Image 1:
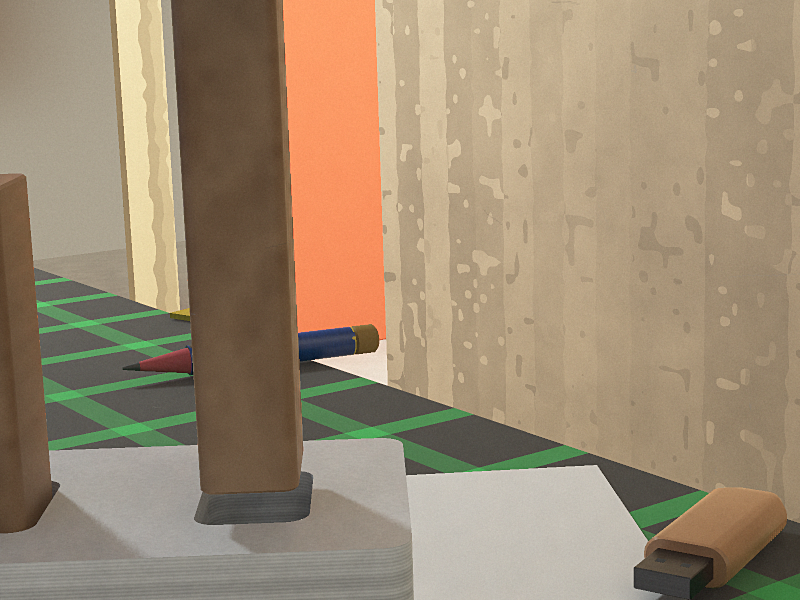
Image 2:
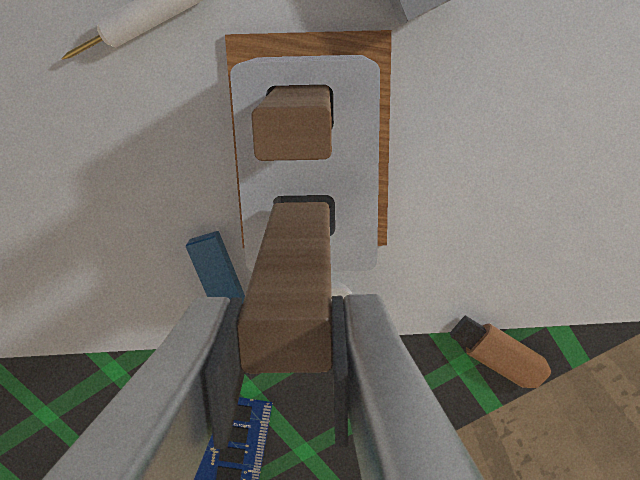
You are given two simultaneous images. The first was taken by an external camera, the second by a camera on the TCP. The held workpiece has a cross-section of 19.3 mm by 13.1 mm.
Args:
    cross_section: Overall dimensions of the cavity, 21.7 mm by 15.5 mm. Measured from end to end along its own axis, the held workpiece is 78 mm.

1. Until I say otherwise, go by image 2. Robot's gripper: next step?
It's lined up and straight, so push it straight in.
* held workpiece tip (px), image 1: (254, 471)
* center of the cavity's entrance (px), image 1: (256, 496)
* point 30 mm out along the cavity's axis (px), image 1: (244, 284)
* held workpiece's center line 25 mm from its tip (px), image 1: (244, 293)
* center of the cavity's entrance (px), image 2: (304, 216)
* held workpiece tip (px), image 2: (301, 220)
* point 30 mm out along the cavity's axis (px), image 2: (300, 249)
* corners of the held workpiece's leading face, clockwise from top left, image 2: (271, 202), (329, 201), (329, 237), (274, 238)
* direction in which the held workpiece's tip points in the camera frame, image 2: [0.01, -0.36, 0.93]
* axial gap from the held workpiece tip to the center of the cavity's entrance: 4 mm
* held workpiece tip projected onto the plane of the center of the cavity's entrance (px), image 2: (301, 216)
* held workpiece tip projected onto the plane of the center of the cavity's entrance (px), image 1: (255, 498)
